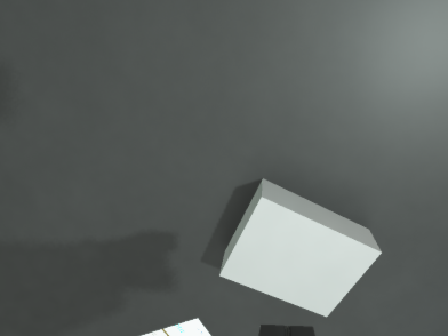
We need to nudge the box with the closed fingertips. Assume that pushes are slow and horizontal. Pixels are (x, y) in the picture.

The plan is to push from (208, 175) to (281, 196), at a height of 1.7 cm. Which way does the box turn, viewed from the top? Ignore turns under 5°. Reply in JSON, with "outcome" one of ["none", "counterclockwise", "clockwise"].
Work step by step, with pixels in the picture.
In the picture, it goes mostly right.
The center of mass is at (296, 251).
The push's line passes above the center of mass.
Pushing right, above the center of mass, turns it clockwise.
Answer: {"outcome": "clockwise"}
